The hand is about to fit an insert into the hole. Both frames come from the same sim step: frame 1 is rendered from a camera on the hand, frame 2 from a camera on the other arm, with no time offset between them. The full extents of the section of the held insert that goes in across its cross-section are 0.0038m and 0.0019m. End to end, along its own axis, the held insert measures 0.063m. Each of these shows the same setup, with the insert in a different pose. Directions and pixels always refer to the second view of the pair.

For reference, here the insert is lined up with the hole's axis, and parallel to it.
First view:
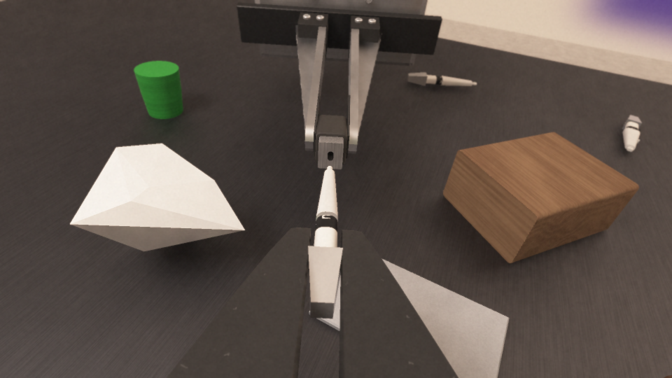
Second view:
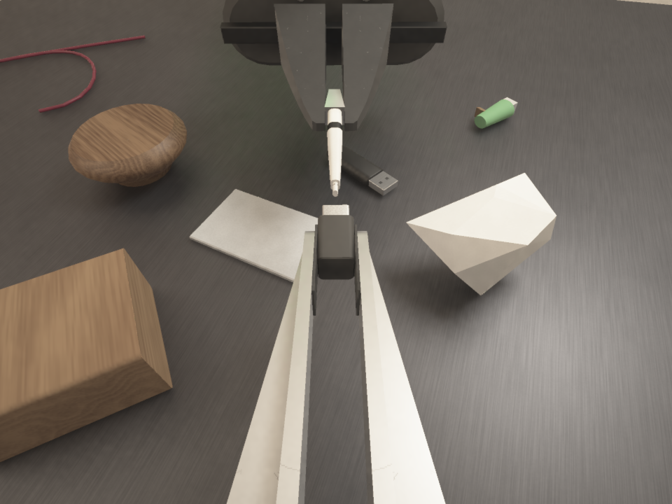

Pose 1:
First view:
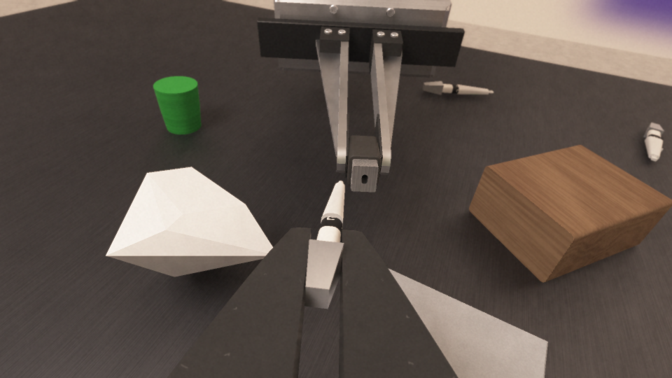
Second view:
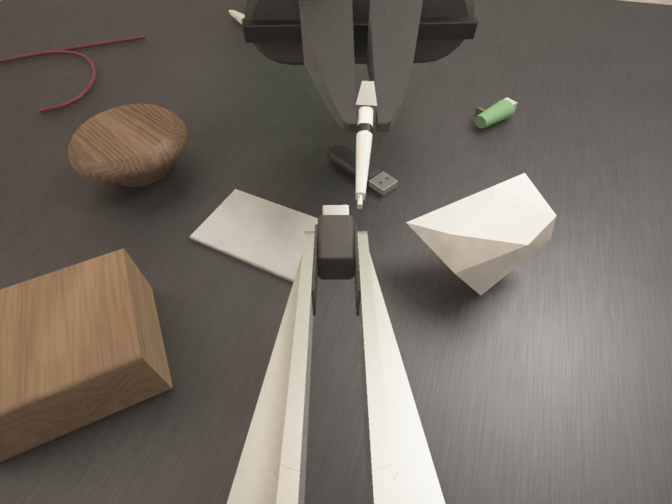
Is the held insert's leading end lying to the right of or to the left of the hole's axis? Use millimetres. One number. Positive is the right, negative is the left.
9.2
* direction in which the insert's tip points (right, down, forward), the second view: [-0.08, 0.91, -0.42]

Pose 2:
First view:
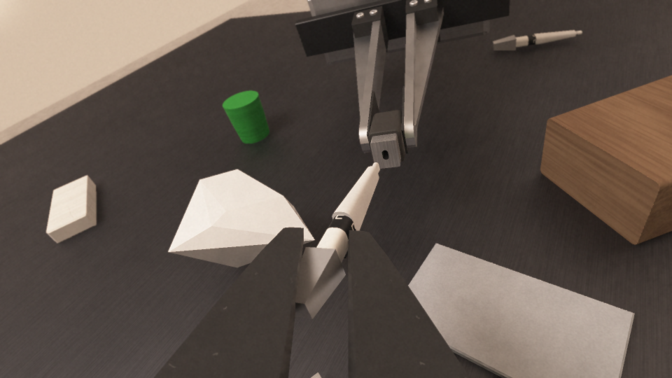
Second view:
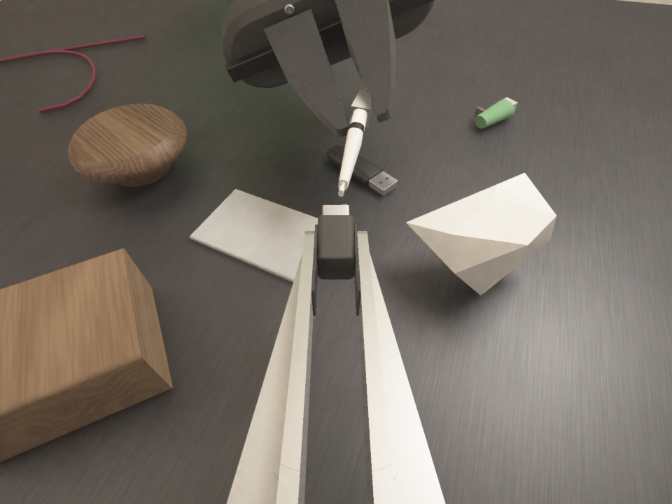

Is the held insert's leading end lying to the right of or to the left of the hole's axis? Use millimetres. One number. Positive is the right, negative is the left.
2.1

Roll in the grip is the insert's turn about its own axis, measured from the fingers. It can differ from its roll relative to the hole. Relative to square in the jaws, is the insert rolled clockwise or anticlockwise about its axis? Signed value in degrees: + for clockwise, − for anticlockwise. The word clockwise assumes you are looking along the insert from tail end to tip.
-22

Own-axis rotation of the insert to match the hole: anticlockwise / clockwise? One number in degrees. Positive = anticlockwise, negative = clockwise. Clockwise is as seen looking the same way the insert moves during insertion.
-3
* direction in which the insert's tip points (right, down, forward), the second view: [-0.19, 0.82, -0.54]

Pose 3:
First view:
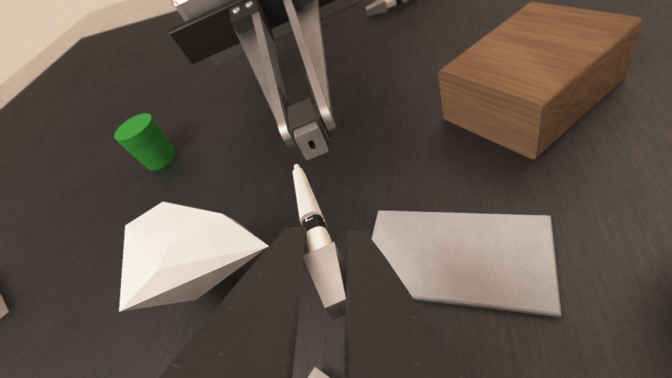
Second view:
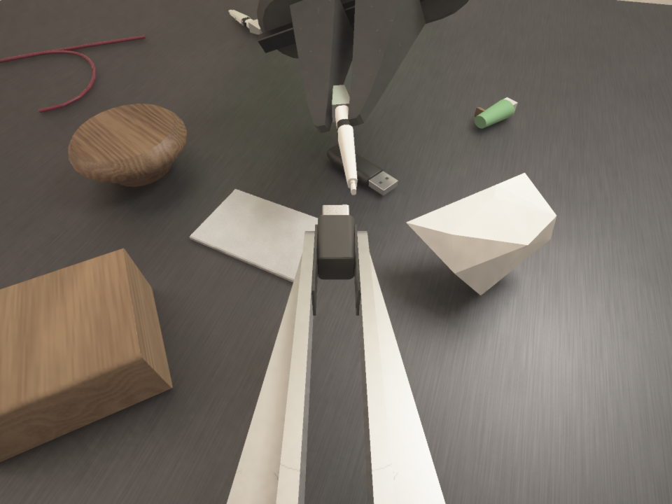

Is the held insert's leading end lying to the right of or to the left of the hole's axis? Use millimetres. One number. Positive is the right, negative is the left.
7.2
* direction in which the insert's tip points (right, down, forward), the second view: [0.09, 0.84, -0.53]

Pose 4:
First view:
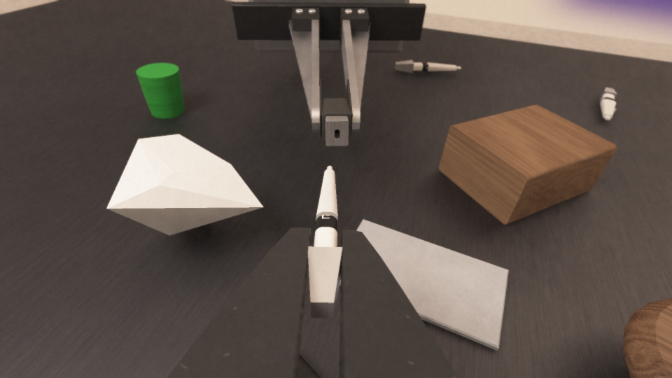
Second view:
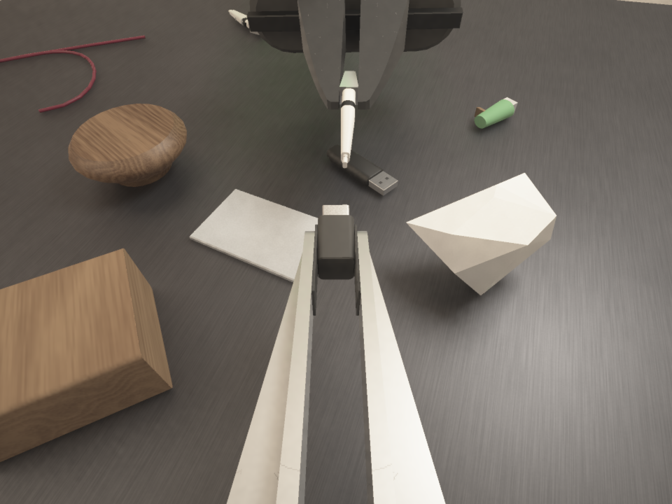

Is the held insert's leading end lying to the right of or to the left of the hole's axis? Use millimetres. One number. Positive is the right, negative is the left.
4.0
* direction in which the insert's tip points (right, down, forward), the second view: [-0.05, 0.83, -0.55]

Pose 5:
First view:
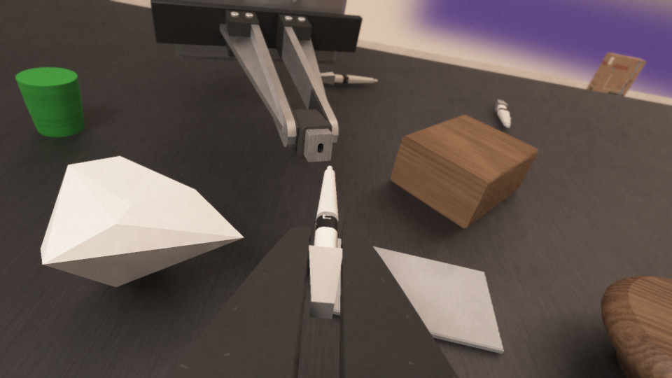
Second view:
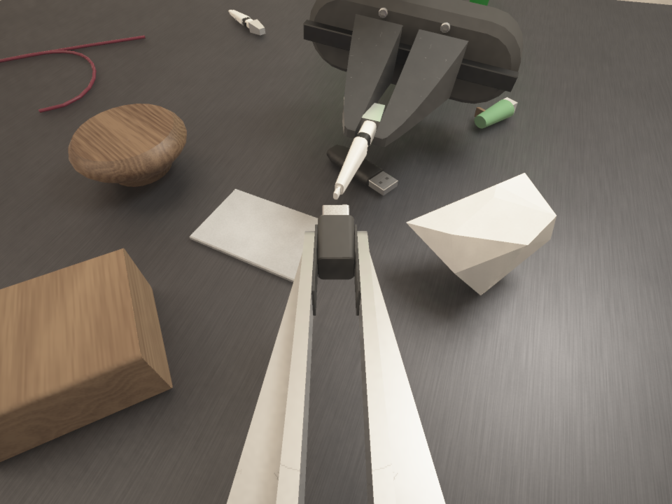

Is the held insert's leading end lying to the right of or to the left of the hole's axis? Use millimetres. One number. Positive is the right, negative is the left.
0.0

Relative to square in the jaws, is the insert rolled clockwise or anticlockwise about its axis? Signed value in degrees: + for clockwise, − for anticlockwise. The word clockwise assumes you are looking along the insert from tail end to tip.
3

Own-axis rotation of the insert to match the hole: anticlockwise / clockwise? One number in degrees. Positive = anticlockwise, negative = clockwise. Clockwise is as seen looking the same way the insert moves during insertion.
0
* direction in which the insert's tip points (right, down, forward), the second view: [-0.34, 0.75, -0.56]
